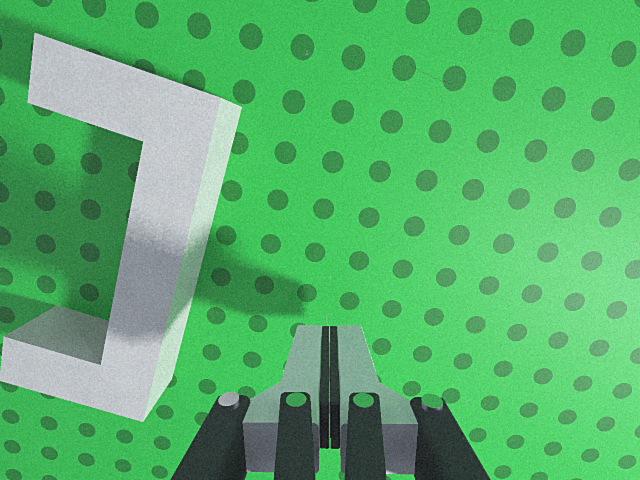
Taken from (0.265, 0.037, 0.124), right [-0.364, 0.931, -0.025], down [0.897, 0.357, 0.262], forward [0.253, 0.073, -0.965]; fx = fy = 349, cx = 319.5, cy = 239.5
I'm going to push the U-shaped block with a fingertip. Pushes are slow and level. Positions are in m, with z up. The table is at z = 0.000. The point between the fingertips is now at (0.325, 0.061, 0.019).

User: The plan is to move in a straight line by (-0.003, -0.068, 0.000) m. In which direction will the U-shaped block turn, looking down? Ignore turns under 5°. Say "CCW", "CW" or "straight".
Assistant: straight
